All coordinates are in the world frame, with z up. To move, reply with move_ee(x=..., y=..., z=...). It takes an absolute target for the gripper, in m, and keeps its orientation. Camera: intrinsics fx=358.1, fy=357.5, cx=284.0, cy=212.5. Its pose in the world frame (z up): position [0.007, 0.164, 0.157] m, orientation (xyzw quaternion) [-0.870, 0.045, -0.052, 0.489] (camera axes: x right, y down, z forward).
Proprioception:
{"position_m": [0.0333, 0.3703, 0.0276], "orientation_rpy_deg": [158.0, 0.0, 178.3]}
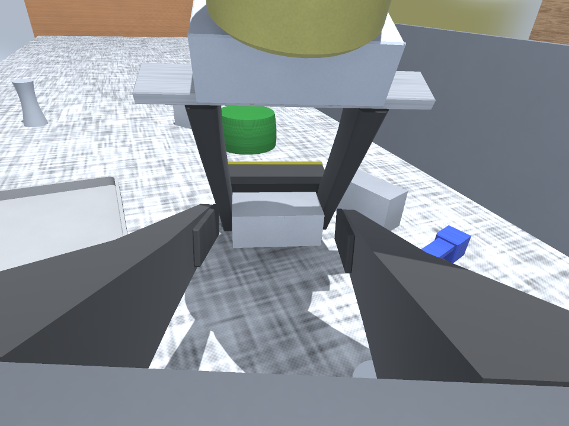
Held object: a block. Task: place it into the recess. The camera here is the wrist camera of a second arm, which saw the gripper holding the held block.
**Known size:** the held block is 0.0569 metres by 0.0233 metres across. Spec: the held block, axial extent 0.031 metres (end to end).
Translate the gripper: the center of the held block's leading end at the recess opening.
move_ee(x=0.0330, y=0.3725, z=0.0299)
